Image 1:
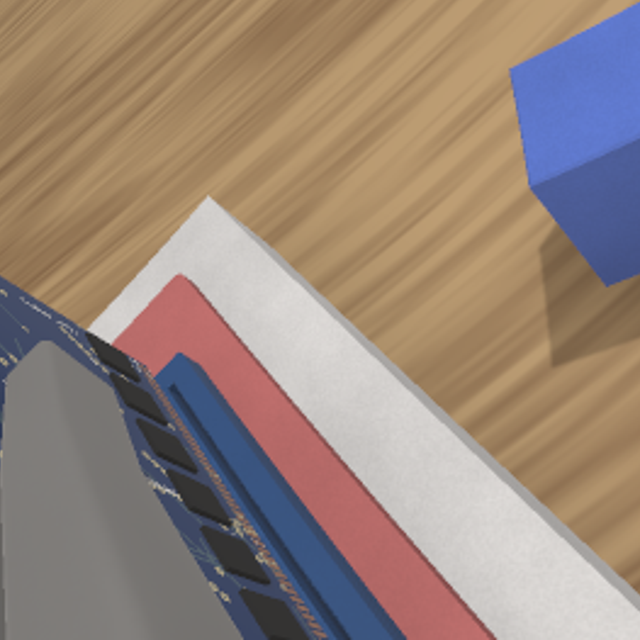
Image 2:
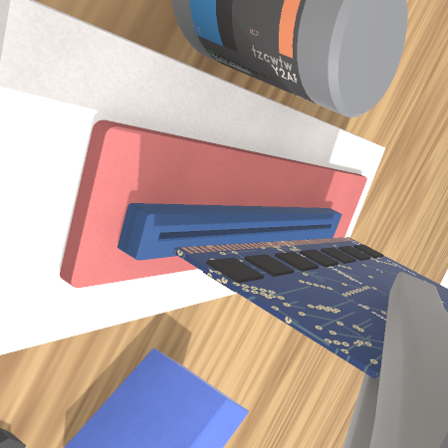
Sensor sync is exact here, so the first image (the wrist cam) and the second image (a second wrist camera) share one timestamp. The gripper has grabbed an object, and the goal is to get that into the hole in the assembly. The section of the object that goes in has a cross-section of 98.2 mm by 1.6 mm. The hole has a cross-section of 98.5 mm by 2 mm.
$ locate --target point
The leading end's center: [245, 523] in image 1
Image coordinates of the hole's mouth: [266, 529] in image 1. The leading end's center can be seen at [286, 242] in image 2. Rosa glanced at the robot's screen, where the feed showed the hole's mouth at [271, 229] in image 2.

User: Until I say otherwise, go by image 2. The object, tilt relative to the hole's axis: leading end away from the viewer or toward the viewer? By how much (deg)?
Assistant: away, 2.0°
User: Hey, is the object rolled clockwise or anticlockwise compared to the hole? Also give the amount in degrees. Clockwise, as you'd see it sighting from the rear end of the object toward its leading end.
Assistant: clockwise, 0.6°
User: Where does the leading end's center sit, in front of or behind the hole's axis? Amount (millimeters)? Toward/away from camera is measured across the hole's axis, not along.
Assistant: in front, 2.3 mm
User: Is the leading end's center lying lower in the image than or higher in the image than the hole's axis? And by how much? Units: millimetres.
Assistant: lower, 1.4 mm
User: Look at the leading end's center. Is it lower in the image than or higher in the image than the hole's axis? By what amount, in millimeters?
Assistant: lower, 1.4 mm
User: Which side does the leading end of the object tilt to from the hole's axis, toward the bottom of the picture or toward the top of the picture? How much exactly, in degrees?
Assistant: up, 0.6°
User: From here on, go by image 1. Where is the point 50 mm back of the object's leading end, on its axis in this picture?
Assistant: [45, 429]
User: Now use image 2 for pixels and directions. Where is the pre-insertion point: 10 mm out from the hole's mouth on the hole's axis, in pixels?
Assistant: [292, 241]
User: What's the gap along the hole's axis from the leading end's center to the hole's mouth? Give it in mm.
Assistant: 9.5 mm
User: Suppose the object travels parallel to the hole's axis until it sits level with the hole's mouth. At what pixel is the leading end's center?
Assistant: [266, 231]
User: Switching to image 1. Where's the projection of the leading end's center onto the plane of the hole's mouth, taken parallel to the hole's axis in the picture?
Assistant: [275, 536]
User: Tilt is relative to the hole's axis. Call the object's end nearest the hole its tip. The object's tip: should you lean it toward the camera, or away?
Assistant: toward
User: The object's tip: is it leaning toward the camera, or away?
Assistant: away
